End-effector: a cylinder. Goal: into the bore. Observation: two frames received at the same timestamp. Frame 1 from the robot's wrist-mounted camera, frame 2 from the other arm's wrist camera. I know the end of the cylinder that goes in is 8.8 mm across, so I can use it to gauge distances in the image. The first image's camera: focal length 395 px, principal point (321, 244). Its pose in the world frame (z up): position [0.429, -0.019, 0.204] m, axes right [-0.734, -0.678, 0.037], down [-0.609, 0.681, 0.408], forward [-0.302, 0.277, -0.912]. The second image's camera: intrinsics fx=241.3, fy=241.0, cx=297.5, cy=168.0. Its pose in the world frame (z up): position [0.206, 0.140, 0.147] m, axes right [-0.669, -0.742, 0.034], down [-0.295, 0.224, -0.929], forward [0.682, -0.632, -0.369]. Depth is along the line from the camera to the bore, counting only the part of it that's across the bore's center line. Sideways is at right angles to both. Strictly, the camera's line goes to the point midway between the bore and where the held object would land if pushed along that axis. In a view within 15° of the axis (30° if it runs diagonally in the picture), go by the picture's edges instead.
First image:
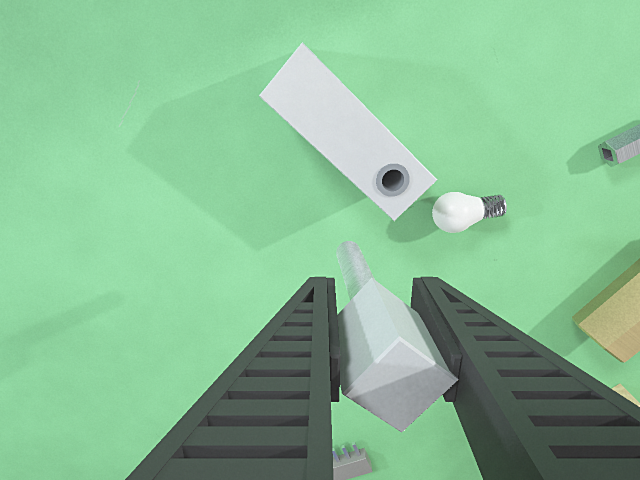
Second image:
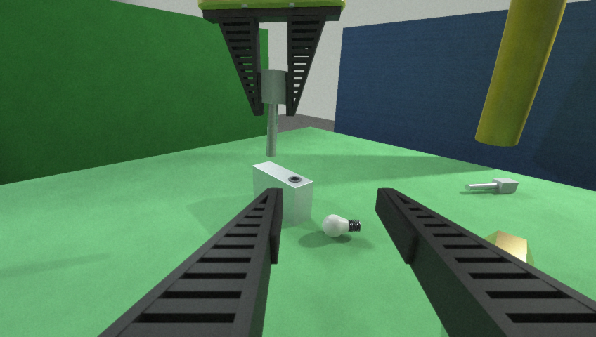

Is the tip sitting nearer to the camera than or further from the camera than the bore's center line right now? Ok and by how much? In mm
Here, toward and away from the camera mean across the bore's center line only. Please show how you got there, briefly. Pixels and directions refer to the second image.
The second image: tip at (271, 155), bore at (294, 178)
The first image: tip at (348, 252), bore at (393, 180)
Let g be the gap along the axis, d the offset away from the second image's camera, and s the offset to the right in the second image
s ≈ -23.4 mm
In the second image it looks 20.4 mm out along the axis: 0.91 g + 0.41 d + 0.02 s = 20.4
In the first image it looks 10.4 mm out along the axis: 0.33 g - 0.8 d + 0.5 s = 10.4
Solving: g = 29.8 mm, d = -15.3 mm
Answer: 15.3 mm nearer
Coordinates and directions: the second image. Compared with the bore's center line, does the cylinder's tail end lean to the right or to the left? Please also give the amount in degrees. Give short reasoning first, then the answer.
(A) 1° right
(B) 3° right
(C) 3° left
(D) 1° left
Tip at (271, 155)
50 mm back along its center line: (273, 99)
If it were straight, that would be at (270, 99)
The difference has a component of 2.7 px to the right
At about 1.19 px/mm, that's 2.7 / 1.19 = 2.3 mm
Its tail end leans asin(2.3 / 50) = 3° that way, so its tip points to the left
Answer: B
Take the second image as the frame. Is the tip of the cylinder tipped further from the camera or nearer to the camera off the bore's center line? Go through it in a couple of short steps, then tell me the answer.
If it were straight, the cylinder would be seen about 71° from end-on
It's seen about 75° from end-on
Its tail end leans 75 - 71 = 4° further from the camera, so its tip points nearer to the camera
Answer: nearer
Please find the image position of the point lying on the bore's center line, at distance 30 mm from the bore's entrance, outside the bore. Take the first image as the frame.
(410, 203)
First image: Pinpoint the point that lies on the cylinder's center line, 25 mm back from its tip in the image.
(359, 281)
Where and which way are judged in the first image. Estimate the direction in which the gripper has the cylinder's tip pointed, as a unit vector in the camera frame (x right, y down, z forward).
[-0.07, -0.33, 0.94]
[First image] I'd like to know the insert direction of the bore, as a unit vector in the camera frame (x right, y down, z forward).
[-0.04, -0.41, 0.91]
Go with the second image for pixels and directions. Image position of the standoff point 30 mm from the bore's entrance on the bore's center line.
(295, 150)
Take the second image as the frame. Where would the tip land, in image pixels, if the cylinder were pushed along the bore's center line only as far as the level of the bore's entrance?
(271, 185)
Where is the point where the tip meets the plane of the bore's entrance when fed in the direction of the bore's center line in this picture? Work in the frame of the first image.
(341, 223)
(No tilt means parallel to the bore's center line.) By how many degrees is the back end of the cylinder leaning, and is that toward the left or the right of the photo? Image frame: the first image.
4°, toward the right.
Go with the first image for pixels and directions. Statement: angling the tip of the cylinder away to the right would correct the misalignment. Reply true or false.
true
